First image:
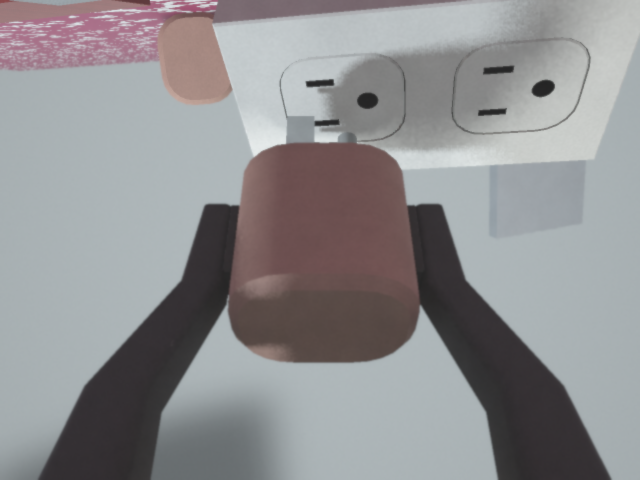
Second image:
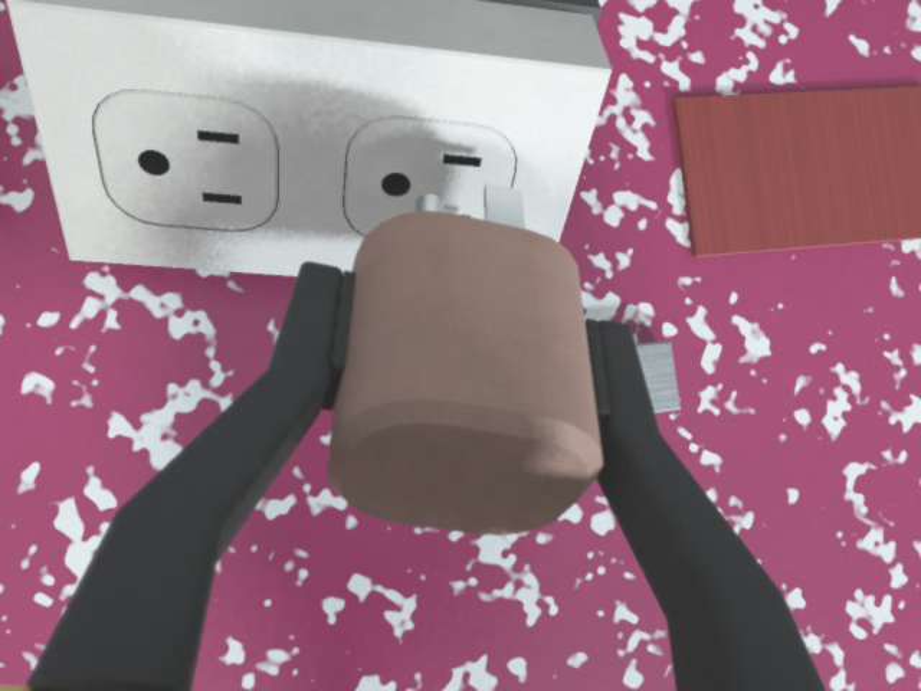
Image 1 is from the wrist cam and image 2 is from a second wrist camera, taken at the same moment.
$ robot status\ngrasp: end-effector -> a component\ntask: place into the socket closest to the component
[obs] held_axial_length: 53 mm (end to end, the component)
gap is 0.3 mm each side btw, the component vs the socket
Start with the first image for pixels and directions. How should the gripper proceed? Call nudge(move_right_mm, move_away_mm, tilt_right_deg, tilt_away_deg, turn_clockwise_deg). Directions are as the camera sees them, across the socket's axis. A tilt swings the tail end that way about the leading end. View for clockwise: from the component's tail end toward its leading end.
nudge(4.7, -3.4, -2, 4, -7)
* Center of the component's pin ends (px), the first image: (322, 138)
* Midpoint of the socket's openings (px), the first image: (343, 102)
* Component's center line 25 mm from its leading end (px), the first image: (323, 215)
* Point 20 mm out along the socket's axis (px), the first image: (342, 161)
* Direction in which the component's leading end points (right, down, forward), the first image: [0.00, -0.77, 0.64]
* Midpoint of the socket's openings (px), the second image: (428, 187)
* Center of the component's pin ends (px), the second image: (462, 210)
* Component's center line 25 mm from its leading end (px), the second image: (462, 320)
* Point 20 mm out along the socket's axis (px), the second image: (432, 261)
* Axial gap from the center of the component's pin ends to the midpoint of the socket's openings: 9.3 mm
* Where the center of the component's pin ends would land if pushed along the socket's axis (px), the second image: (459, 177)
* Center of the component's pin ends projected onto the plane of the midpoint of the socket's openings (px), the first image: (324, 112)
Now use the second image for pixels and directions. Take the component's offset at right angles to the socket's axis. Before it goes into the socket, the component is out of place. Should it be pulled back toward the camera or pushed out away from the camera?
Pushed out
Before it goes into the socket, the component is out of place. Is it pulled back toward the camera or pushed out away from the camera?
Pulled back
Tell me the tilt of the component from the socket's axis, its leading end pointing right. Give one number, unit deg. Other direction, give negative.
4
